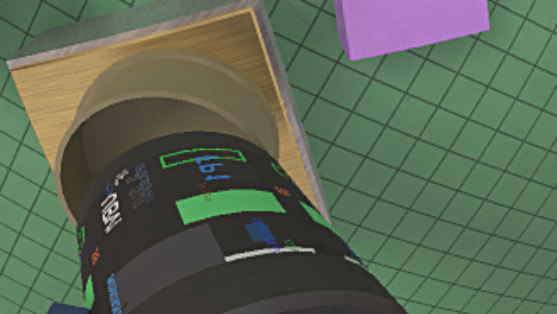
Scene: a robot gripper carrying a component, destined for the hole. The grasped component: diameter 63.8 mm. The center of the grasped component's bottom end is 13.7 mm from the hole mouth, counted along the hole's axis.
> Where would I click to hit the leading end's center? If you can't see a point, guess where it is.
[188, 223]
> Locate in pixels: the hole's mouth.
[163, 191]
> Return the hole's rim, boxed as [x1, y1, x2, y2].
[60, 97, 271, 270]
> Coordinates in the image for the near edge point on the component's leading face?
[204, 134]
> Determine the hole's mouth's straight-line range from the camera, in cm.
18.9 cm
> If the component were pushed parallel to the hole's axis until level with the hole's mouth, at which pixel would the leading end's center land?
[191, 198]
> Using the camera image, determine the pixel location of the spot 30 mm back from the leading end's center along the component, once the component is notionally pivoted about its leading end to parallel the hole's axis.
[177, 288]
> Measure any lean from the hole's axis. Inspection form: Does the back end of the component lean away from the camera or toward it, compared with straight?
The back end leans 4° toward the camera.
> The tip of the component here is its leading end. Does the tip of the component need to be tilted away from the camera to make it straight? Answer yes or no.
no
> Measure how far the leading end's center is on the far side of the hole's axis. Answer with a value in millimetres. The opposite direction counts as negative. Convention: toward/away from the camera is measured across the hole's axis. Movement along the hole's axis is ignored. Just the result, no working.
+0.6
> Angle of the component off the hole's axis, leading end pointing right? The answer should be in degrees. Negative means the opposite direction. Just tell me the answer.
-17
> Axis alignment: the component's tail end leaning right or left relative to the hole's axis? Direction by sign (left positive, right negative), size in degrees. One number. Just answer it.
-17
